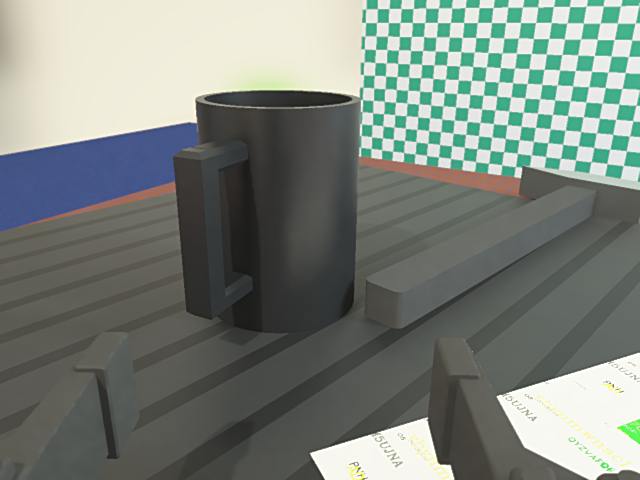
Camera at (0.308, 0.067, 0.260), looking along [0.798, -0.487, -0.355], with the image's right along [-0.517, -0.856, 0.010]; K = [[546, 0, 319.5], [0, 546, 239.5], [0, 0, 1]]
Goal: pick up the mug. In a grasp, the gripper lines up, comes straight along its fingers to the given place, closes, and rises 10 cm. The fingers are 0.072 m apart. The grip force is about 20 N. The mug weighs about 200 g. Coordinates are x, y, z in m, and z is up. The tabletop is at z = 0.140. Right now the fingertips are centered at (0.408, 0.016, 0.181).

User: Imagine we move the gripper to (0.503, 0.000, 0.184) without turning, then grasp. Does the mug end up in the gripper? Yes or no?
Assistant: Yes

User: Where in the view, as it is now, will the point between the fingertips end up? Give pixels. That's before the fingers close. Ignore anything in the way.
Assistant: (206, 237)

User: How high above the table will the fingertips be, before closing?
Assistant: 0.044 m

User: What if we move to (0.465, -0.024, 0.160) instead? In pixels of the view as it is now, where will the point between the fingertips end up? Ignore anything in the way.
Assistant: (308, 316)

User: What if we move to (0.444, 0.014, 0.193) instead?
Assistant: (230, 278)

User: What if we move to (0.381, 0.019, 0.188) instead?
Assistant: (331, 423)

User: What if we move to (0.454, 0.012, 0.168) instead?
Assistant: (227, 337)

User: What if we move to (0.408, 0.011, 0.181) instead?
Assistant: (300, 372)

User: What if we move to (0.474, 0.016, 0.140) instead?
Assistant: (200, 381)

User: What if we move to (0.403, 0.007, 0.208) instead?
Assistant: (326, 278)
